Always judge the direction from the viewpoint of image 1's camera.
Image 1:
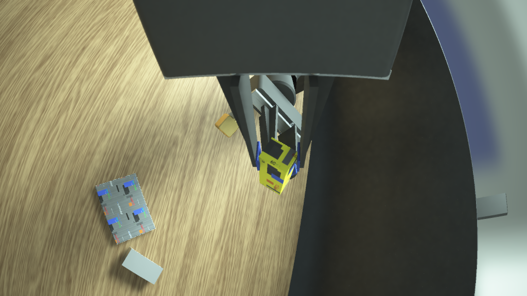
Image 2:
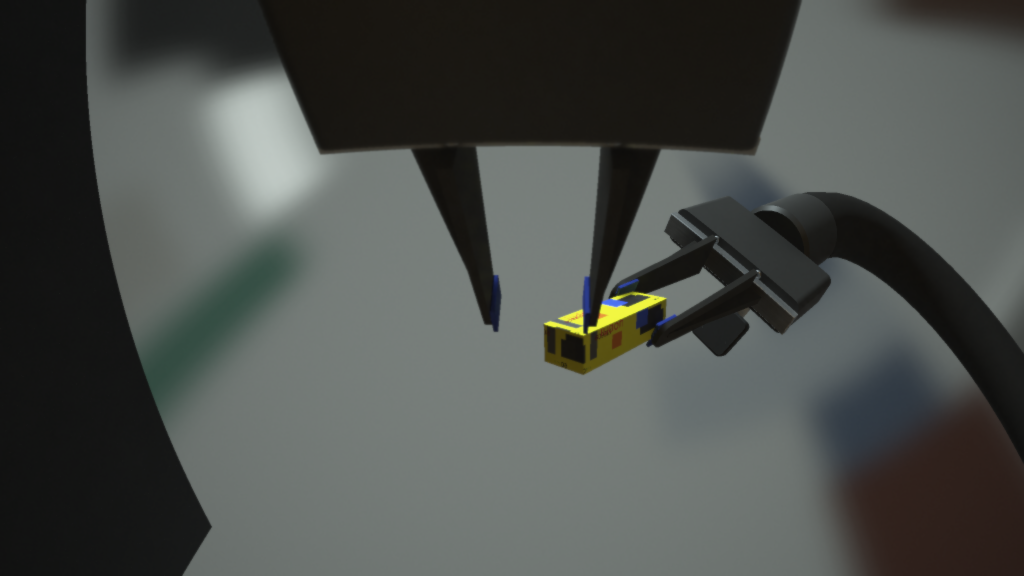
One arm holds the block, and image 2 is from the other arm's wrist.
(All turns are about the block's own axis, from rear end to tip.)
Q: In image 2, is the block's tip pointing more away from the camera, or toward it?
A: toward

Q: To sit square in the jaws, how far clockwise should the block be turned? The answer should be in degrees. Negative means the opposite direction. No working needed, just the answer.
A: -29

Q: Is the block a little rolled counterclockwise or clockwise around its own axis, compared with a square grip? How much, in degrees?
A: 29 deg clockwise

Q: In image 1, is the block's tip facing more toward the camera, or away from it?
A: away
